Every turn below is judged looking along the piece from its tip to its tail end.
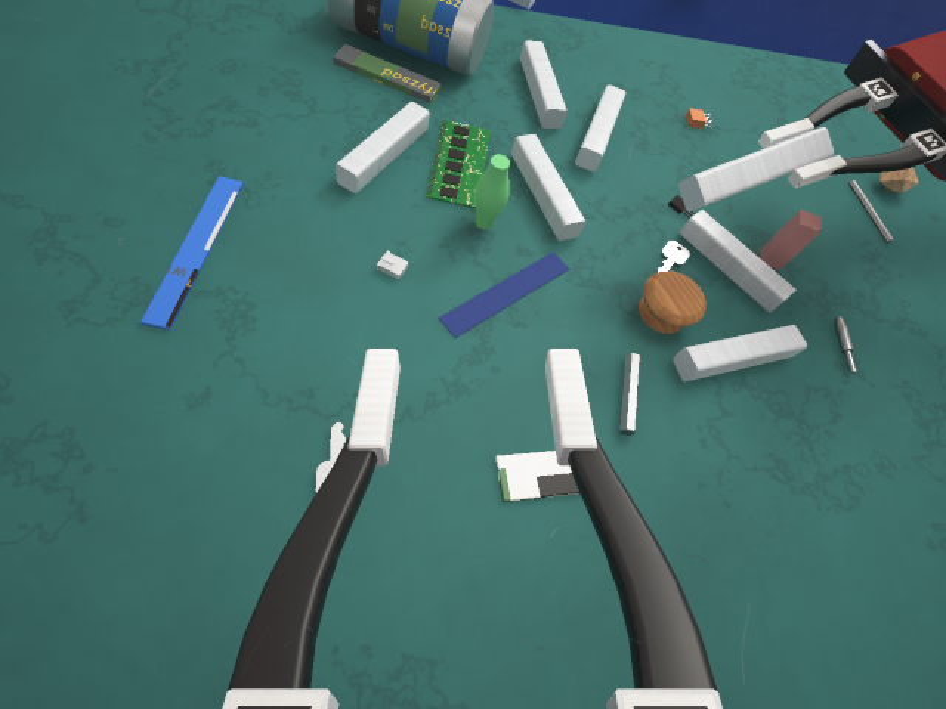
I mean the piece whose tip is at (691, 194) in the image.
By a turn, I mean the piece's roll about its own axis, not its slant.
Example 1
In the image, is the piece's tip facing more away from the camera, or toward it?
Toward

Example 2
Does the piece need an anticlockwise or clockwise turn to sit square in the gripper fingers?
Anticlockwise

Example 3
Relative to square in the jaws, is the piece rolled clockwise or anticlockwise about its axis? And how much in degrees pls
28° clockwise
